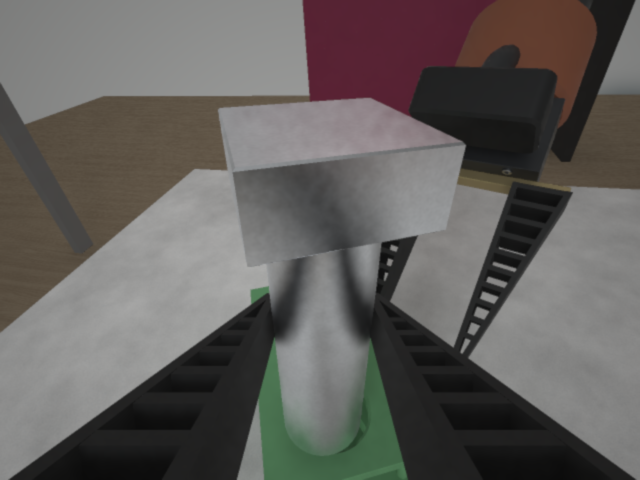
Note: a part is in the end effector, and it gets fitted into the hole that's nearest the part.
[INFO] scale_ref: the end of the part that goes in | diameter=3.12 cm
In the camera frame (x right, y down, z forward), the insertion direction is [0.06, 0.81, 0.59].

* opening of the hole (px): [331, 410]
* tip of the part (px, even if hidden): [322, 416]
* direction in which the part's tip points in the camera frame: [0.00, 0.84, 0.55]
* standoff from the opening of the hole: 4.6 mm
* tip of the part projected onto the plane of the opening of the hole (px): [323, 422]
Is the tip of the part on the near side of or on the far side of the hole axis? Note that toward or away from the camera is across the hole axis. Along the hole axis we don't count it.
near side
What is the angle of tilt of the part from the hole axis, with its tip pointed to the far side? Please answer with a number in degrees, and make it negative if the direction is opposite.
-2.5
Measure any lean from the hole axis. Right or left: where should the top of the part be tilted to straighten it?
left
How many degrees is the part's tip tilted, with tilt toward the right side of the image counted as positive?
-3.4°
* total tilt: 4.2°
